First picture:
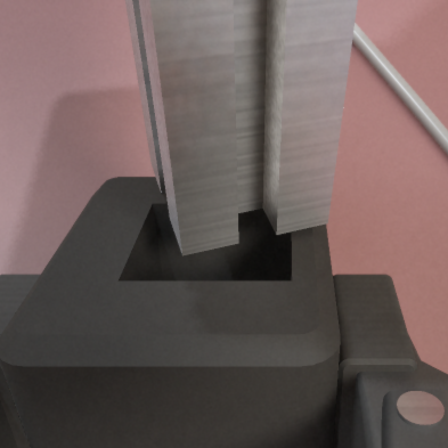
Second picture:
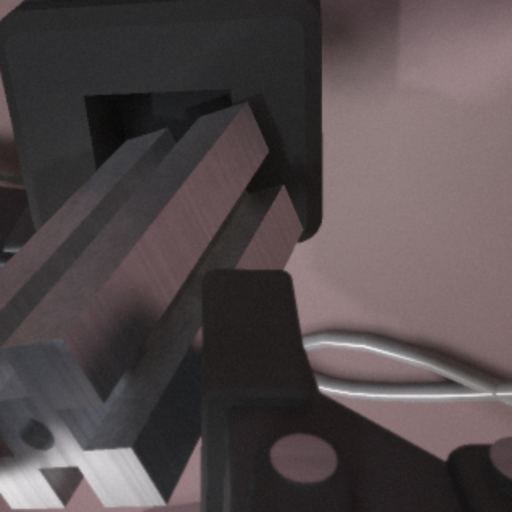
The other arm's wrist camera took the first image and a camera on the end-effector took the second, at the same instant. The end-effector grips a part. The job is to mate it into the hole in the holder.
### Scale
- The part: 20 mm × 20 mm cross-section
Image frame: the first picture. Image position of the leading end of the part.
(235, 192)
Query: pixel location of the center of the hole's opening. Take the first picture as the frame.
(214, 237)
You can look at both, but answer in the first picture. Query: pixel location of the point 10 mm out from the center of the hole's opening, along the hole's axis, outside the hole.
(208, 167)
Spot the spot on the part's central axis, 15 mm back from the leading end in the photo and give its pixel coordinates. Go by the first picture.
(233, 96)
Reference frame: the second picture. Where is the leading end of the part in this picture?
(213, 184)
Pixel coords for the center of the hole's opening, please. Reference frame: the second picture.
(164, 161)
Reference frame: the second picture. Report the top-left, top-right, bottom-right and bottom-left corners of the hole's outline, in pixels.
(83, 95), (231, 89), (239, 222), (105, 224)
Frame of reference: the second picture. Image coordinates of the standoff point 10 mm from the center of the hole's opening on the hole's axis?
(153, 191)
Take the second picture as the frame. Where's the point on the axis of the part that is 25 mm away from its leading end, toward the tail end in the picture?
(142, 284)
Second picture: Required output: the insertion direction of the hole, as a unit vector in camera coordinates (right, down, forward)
[0.12, -0.53, 0.84]
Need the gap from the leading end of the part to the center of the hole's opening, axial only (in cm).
0.33
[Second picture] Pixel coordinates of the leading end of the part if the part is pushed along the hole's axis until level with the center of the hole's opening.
(215, 175)
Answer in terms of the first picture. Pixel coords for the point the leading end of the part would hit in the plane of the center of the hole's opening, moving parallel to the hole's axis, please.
(236, 212)
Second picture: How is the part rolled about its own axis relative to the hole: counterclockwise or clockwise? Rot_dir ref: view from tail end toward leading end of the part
counterclockwise
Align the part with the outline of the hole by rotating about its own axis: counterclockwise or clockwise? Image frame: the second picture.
clockwise
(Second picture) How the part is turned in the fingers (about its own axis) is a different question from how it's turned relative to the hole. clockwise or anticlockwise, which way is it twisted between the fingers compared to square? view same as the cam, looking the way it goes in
anticlockwise
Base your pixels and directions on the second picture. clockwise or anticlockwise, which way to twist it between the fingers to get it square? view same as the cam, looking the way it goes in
clockwise
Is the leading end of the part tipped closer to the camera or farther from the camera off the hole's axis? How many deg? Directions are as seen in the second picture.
7.5° closer
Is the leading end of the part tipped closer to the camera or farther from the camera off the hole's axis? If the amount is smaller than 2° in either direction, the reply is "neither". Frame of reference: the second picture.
closer
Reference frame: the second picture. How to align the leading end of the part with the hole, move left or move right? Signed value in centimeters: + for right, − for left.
-0.77
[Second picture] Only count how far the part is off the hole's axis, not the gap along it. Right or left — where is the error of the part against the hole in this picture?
Right
